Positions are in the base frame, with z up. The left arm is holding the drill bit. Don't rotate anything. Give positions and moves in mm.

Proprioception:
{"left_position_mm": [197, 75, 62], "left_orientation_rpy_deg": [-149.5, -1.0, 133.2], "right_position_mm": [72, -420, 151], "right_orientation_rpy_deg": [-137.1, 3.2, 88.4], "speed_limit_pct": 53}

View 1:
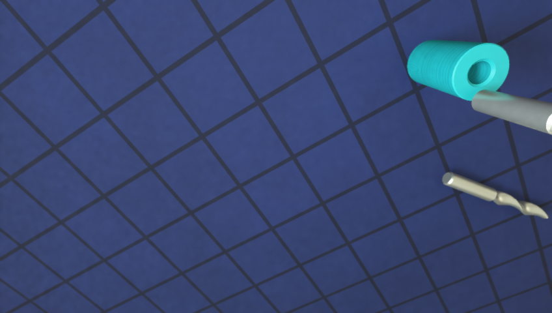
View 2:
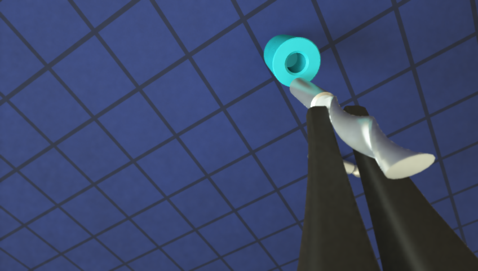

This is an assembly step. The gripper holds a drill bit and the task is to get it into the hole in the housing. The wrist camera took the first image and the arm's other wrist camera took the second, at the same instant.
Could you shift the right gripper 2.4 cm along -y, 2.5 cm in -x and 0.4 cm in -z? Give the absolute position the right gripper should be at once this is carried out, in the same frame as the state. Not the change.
[47, -444, 147]
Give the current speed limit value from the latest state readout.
53%
